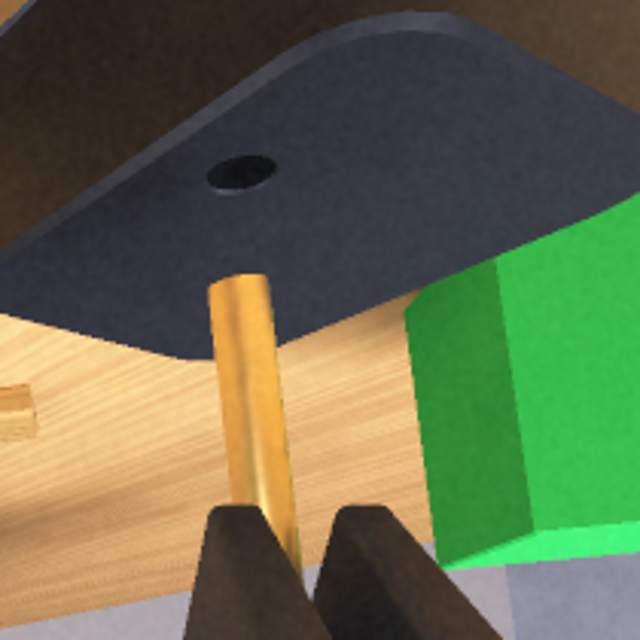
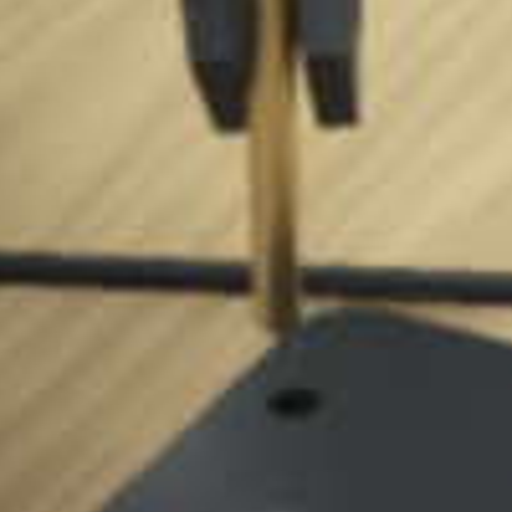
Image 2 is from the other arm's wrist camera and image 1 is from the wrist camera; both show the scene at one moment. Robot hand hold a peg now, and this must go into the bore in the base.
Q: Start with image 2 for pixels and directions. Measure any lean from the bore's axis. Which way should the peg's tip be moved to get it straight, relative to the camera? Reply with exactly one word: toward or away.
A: toward
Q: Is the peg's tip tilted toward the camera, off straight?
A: No.
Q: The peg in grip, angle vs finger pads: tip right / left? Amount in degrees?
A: 5.1 degrees left
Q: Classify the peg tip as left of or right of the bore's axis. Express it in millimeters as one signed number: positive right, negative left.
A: -0.8
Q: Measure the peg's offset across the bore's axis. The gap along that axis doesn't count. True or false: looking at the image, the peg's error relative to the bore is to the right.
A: False
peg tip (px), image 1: (237, 285)
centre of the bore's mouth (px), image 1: (240, 175)
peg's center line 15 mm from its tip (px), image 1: (255, 439)
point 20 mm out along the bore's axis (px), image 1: (251, 373)
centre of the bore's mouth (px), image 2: (294, 401)
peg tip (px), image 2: (277, 322)
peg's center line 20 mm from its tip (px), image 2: (274, 175)
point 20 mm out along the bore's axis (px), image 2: (276, 256)
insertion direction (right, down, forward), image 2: [0.03, 0.74, 0.68]
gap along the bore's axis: 11.2 mm
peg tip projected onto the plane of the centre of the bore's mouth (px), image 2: (287, 402)
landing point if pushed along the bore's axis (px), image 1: (232, 175)
